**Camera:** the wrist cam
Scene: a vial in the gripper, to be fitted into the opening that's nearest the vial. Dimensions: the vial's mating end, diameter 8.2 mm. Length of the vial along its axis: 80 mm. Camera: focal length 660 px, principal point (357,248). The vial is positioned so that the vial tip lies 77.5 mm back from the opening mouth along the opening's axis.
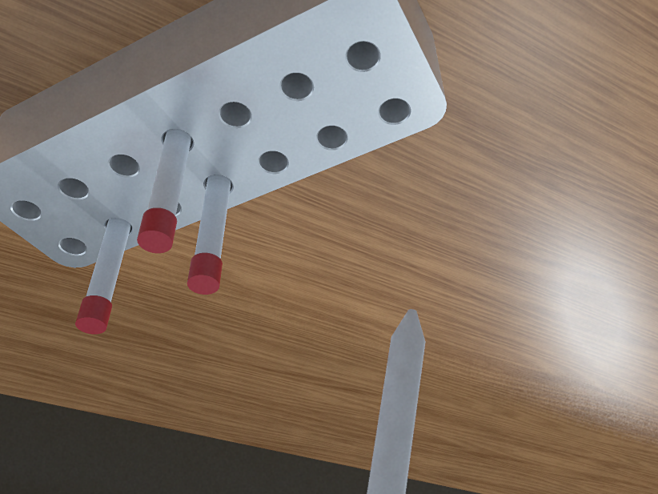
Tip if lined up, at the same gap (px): (416,309)
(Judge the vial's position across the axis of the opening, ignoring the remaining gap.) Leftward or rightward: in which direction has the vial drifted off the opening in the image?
Leftward
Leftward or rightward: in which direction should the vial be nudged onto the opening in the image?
Rightward
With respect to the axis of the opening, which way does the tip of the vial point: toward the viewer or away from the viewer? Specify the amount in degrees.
Toward, 15.1 degrees
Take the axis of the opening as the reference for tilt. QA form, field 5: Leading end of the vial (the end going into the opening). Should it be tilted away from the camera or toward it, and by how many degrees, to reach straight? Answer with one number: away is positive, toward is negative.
15.1°
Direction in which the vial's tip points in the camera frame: [0.17, -0.90, 0.41]
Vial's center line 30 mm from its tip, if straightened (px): (424,425)
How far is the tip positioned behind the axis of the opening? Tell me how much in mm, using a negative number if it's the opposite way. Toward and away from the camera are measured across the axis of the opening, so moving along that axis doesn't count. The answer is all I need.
0.3
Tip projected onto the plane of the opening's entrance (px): (391,112)
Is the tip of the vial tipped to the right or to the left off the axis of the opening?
Right
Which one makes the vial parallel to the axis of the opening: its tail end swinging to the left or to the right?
Right
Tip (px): (412,310)
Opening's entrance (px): (394,111)
